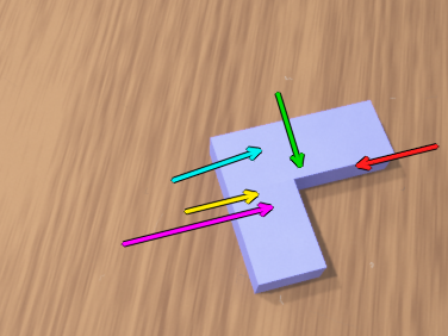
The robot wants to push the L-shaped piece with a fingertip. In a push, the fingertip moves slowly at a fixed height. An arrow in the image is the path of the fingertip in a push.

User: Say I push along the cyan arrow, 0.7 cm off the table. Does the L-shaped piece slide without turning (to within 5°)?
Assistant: No

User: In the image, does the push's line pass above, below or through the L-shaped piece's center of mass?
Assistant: Above it

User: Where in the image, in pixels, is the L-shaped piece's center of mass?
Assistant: [290, 181]
